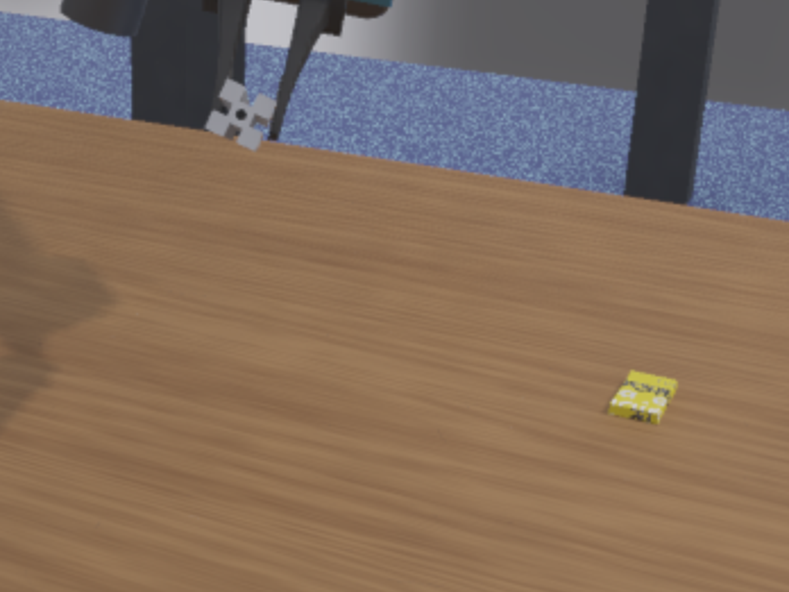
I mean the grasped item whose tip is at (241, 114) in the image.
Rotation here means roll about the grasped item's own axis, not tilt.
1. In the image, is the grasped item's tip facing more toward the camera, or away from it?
Toward
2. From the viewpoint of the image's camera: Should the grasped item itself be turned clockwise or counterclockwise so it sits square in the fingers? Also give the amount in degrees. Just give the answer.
Counterclockwise, 14°
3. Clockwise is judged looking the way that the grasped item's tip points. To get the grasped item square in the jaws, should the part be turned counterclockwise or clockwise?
Clockwise
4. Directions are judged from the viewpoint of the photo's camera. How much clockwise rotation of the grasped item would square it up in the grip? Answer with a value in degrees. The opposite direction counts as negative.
-14
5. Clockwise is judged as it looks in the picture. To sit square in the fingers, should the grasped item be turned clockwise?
No
